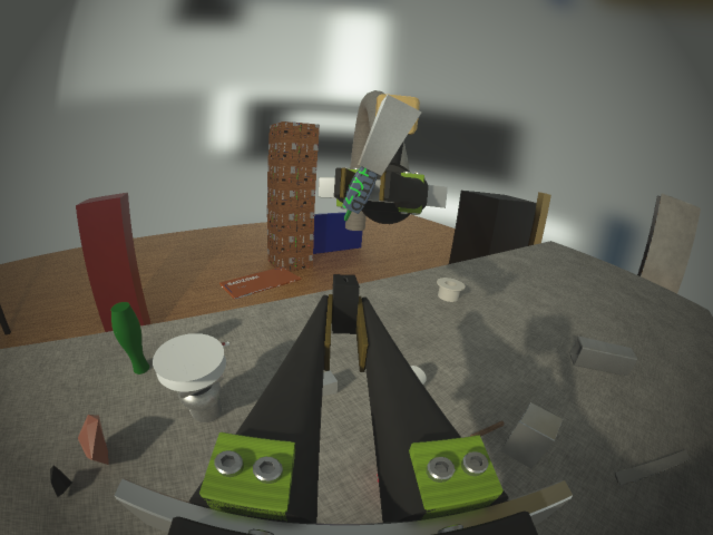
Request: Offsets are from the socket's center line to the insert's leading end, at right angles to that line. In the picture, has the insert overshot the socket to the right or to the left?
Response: It has overshot to the left.
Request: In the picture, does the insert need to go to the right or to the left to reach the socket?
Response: It needs to go to the right.
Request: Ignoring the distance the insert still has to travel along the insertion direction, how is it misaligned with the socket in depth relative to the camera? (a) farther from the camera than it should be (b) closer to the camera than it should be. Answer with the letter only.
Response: a
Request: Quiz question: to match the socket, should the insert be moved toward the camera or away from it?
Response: Toward it
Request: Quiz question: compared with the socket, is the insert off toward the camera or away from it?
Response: Away from it
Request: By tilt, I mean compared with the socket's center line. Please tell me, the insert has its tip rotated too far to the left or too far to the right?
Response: Too far to the left.
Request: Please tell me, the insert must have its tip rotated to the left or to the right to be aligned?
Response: To the right.
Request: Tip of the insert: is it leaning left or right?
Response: Left.
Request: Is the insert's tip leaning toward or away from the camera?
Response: It's leaning away from the camera.
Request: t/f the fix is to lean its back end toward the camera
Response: false
